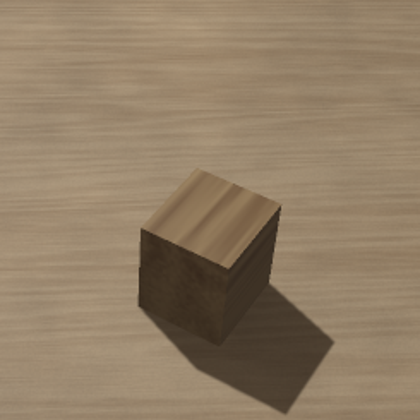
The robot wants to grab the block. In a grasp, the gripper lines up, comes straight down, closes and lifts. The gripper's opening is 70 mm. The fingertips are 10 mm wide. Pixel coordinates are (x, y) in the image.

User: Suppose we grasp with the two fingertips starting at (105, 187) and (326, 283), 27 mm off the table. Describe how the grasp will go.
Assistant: It's held firmly, and lifts cleanly.
